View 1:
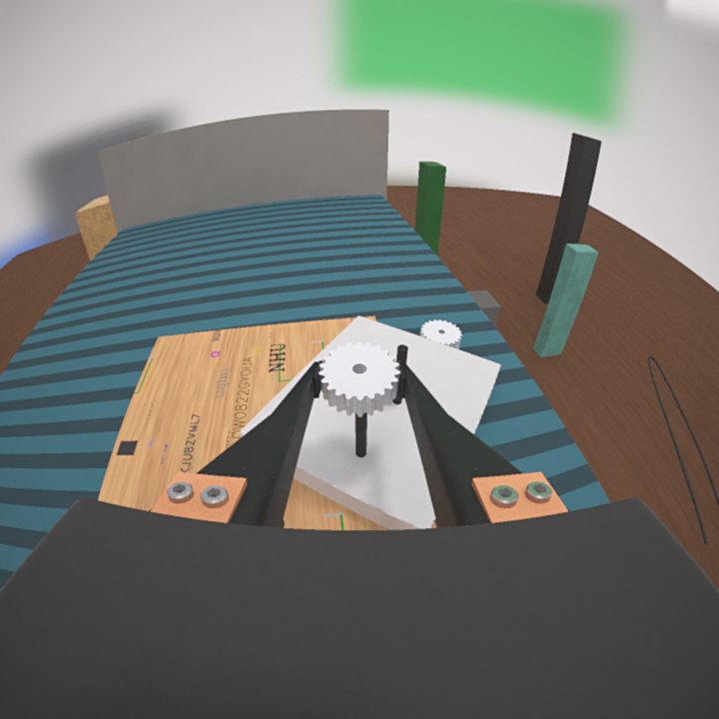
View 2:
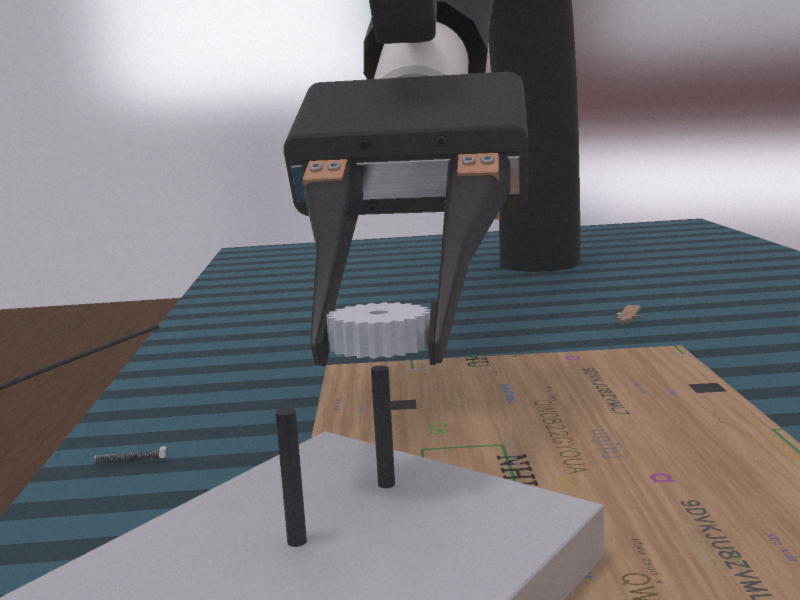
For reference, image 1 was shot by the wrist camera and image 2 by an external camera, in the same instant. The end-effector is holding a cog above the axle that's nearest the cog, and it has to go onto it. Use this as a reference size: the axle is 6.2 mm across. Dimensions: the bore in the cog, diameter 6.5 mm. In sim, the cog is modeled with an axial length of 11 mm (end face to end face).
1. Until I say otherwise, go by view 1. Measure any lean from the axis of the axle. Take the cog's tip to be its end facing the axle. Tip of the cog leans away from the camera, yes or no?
Yes
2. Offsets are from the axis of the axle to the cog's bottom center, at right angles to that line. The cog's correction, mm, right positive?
0.9 mm
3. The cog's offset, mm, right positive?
-0.9 mm
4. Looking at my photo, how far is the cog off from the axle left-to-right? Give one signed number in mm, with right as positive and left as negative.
-0.9 mm
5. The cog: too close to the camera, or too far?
Too far
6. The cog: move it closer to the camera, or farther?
Closer
